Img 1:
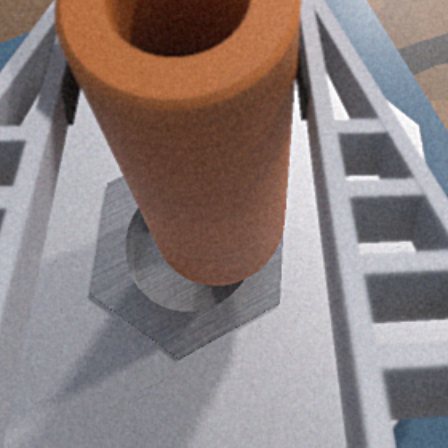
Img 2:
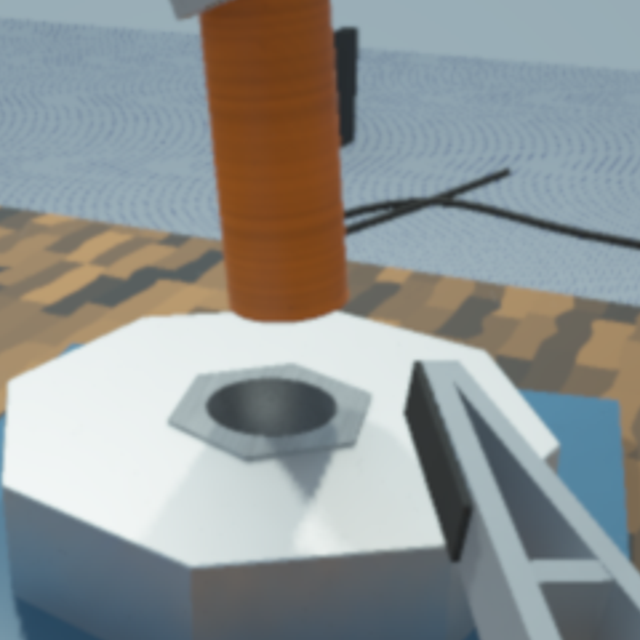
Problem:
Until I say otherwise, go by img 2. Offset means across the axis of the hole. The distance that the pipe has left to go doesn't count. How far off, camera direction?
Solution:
5.4 mm too far from the camera.
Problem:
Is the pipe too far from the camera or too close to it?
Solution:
Too far from the camera, by 5.4 mm.
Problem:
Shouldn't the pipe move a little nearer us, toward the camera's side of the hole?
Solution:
Yes
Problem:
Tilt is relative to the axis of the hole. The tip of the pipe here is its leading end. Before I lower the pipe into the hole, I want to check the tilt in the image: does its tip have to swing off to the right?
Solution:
No
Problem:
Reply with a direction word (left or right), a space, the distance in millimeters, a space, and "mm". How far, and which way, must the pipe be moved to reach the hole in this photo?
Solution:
left 3.7 mm
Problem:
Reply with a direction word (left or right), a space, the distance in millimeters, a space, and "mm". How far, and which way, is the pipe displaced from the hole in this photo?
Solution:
right 3.7 mm
